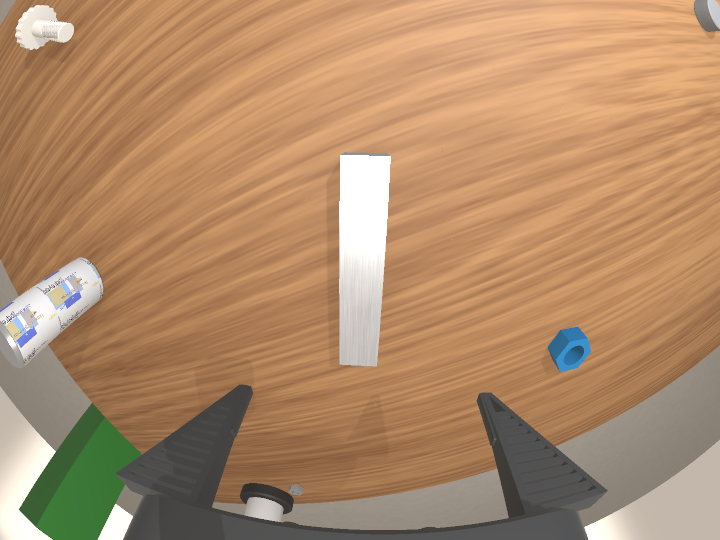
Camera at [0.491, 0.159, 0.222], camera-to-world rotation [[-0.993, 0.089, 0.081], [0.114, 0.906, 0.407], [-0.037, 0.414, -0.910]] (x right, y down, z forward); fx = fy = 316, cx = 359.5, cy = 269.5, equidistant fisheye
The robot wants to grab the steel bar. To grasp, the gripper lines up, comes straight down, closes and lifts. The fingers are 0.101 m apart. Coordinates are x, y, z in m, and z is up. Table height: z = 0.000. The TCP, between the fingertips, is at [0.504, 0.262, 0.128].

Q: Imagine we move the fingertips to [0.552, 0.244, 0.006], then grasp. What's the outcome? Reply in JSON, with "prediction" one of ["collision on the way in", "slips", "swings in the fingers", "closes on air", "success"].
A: {"prediction": "collision on the way in"}
